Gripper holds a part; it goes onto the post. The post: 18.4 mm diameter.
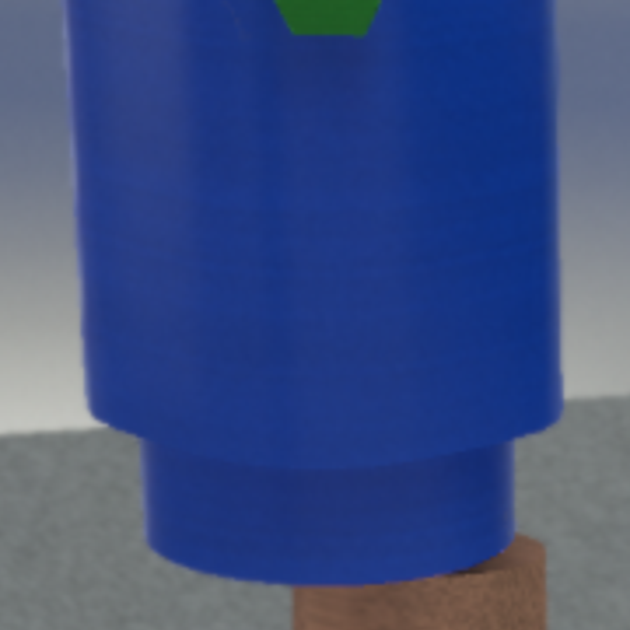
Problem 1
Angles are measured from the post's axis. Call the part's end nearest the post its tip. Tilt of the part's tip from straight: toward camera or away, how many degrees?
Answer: Away, 3.6°
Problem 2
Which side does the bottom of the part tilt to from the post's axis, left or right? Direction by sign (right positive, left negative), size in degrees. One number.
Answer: 0.5
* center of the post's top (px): [419, 548]
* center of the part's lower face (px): [331, 535]
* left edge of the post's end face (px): [290, 548]
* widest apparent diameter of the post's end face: 255 px
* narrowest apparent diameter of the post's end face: 54 px
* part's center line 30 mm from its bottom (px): [315, 120]
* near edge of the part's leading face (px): [330, 587]
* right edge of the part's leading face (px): [515, 534]
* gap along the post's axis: 0.0010 m
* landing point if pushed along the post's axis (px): [331, 549]
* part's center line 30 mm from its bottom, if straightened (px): [320, 115]
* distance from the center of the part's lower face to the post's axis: 0.0063 m
